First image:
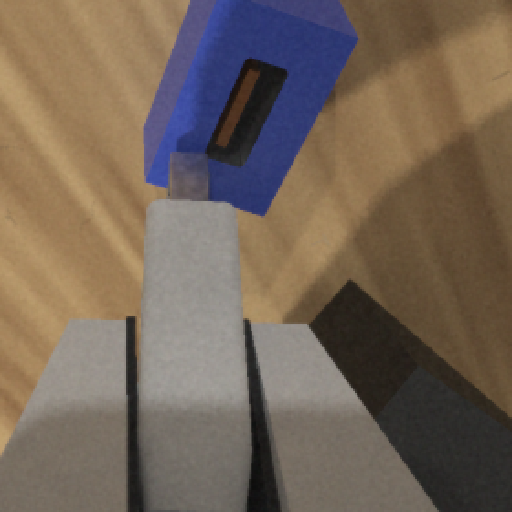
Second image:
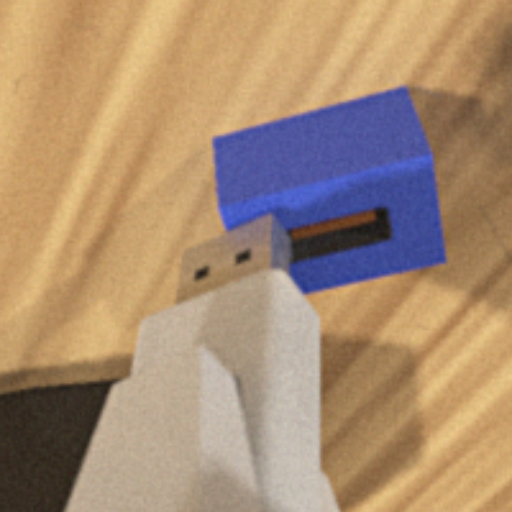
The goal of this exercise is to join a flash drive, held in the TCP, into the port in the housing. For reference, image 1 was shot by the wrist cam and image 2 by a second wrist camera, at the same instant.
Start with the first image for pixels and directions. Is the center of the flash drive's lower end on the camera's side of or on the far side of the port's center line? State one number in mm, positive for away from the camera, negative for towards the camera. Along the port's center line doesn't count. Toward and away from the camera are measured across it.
8
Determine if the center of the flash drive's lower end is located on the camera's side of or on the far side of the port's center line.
Far side
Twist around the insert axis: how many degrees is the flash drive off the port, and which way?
16.7°, counterclockwise
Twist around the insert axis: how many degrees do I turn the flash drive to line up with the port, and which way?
16.7°, clockwise
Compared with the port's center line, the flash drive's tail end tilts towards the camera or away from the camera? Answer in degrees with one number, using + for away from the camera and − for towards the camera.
6.5
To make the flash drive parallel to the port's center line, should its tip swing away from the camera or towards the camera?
Away
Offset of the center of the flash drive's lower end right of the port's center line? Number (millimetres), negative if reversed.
-8
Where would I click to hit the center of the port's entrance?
(244, 115)
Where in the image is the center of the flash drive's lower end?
(185, 192)
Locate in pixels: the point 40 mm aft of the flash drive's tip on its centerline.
(186, 466)
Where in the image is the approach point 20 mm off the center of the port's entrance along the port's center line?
(265, 209)
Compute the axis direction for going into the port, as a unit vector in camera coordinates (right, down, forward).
[0.02, -0.71, 0.71]
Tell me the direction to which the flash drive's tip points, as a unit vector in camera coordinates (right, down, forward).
[0.05, -0.79, 0.61]
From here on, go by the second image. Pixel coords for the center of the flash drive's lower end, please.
(236, 244)
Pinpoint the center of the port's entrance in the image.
(335, 235)
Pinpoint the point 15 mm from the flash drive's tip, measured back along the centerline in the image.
(226, 340)
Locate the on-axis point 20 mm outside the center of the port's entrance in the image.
(364, 363)
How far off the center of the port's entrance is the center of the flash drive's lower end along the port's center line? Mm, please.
1 mm
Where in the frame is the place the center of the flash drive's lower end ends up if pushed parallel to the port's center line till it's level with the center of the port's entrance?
(235, 238)
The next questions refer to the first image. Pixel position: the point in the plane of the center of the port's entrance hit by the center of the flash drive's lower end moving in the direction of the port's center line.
(184, 188)
